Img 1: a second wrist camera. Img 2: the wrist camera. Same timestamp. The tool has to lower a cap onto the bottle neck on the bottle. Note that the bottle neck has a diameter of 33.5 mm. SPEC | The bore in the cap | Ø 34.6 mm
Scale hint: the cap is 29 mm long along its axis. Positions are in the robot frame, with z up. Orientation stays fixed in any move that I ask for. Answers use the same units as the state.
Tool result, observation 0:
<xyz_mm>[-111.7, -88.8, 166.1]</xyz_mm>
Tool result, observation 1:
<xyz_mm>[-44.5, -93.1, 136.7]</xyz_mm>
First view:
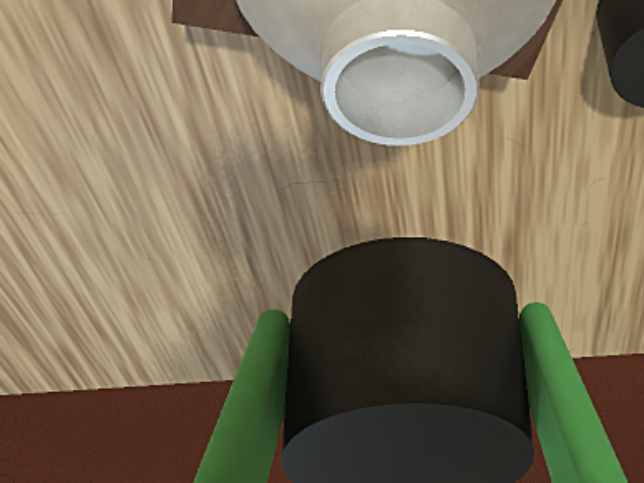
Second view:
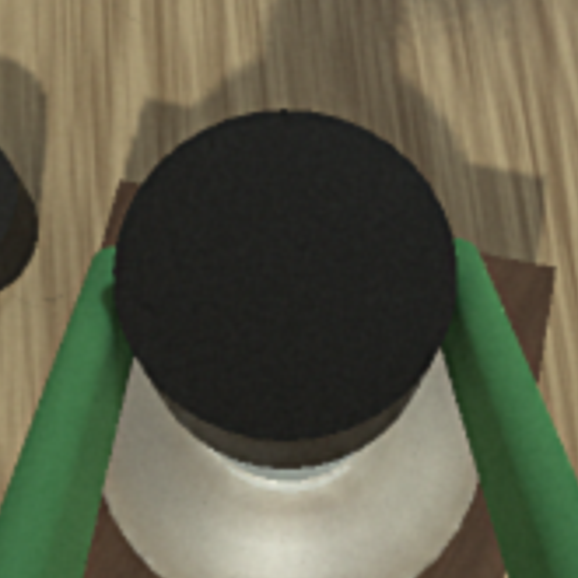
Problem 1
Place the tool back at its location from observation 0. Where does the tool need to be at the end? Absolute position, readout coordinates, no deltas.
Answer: [-111.7, -88.8, 166.1]

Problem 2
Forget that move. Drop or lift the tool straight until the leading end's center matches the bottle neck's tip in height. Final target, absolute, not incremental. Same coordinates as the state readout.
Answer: [-44.5, -93.1, 84.2]

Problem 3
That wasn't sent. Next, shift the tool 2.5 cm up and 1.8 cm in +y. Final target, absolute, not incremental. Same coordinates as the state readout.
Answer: [-44.5, -75.1, 161.7]
